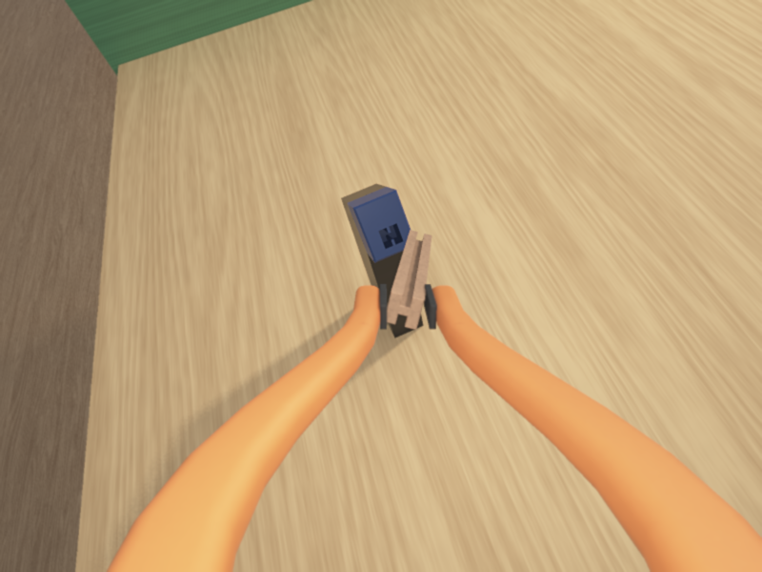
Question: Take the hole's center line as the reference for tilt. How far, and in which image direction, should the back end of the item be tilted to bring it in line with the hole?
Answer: 18° to the right
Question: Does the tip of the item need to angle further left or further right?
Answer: Further left
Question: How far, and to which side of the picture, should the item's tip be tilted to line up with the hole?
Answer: 18° to the left
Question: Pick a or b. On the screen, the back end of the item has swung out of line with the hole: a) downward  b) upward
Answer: a
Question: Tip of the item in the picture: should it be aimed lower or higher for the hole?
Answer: lower
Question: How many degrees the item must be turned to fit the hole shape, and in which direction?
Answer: 33° counterclockwise
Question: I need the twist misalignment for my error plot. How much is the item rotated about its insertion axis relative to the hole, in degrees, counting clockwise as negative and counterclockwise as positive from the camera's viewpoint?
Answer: -33°
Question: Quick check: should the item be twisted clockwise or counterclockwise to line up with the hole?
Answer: counterclockwise
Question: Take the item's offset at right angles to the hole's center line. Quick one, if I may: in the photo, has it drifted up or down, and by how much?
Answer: Up, 6.3 mm
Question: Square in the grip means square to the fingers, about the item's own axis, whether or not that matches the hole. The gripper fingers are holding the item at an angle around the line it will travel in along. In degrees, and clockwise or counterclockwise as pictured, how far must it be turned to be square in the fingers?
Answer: 12 degrees, counterclockwise
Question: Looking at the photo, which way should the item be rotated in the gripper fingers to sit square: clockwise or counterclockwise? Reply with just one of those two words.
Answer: counterclockwise
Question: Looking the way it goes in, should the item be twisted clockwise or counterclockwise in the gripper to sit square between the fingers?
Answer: It should be twisted counterclockwise in the gripper.
